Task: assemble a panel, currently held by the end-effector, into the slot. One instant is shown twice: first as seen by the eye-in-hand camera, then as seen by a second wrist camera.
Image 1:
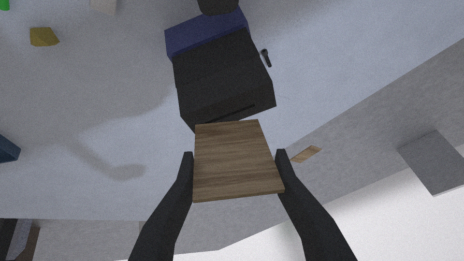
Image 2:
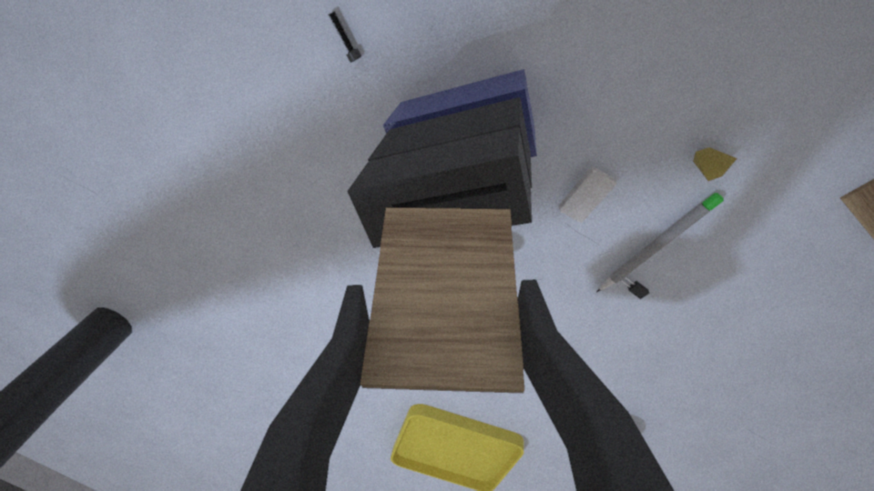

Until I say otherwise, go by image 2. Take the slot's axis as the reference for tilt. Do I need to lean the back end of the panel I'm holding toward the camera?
Yes.
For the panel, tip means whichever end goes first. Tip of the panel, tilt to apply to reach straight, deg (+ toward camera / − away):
-17°
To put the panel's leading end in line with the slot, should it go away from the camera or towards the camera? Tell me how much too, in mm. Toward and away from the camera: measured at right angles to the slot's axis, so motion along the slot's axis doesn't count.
0.7 mm towards
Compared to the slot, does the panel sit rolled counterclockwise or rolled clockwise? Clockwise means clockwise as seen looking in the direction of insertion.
Clockwise
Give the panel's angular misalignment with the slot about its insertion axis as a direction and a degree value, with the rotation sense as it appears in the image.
clockwise 17 deg
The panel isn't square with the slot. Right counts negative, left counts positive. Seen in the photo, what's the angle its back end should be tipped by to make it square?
11°
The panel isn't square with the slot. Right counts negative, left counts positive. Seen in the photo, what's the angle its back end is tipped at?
-11°
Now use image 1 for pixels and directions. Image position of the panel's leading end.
(226, 123)
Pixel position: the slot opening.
(226, 115)
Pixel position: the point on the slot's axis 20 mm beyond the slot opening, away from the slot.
(232, 137)
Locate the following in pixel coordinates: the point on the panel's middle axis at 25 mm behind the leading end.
(230, 145)
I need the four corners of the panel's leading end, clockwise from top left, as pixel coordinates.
(195, 124), (257, 118), (257, 121), (195, 127)
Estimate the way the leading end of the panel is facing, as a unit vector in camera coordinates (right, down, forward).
[-0.11, -0.57, 0.81]
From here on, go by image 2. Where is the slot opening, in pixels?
(447, 197)
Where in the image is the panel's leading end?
(447, 210)
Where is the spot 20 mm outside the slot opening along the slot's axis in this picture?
(439, 226)
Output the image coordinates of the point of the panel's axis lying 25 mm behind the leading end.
(445, 268)
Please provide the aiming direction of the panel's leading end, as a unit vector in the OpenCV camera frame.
[0.04, -0.81, 0.59]
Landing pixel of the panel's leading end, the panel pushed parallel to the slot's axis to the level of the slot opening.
(450, 200)
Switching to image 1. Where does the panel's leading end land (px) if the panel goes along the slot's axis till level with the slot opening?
(224, 115)
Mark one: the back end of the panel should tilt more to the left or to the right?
right
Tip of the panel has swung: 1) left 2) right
2
